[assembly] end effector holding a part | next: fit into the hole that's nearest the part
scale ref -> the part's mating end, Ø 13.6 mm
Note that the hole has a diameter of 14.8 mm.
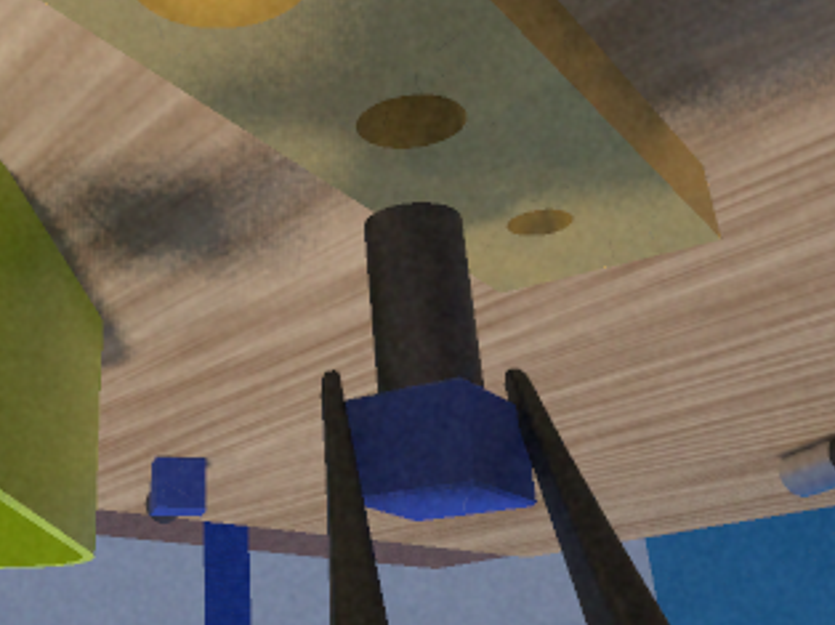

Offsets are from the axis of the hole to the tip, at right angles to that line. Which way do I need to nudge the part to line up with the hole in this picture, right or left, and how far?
Right, 1 mm

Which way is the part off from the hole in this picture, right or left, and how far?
Left, 1 mm

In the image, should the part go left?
No

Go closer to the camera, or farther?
Closer.

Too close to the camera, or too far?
Too far.
